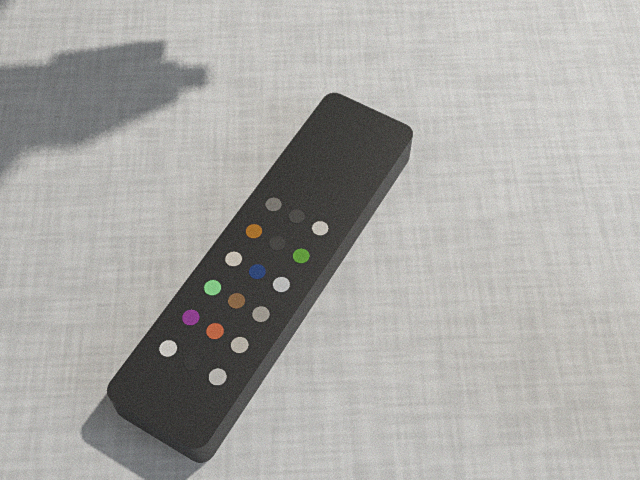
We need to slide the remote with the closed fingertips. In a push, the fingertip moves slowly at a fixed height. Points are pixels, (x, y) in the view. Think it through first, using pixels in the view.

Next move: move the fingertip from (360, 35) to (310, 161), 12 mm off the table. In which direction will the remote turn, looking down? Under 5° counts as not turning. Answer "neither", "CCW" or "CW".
Center of mass: (273, 261)
The line of the push goes through the center of mass.
That leaves almost no lever to turn it.
Answer: neither
